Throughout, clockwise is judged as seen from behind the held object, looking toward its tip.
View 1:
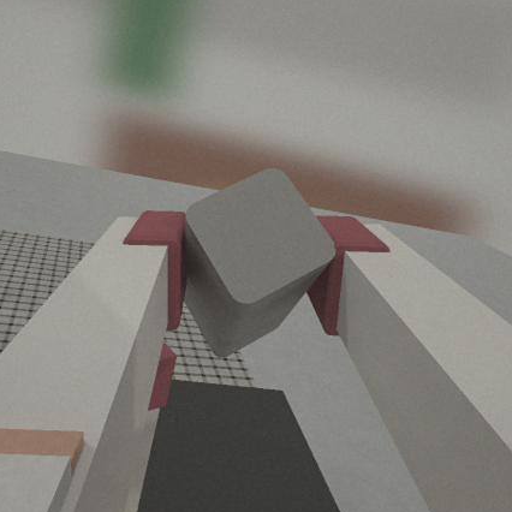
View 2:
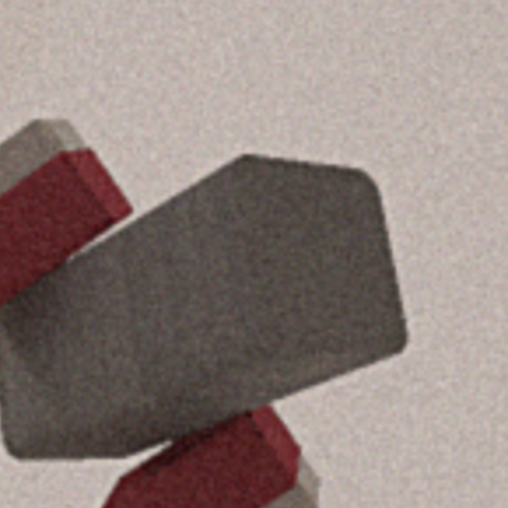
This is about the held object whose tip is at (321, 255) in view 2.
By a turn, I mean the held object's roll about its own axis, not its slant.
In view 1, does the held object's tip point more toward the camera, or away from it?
away
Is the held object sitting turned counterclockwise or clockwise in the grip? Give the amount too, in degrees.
31° counterclockwise
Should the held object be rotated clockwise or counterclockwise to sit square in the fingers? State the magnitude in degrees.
31° clockwise
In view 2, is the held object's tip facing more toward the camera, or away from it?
toward
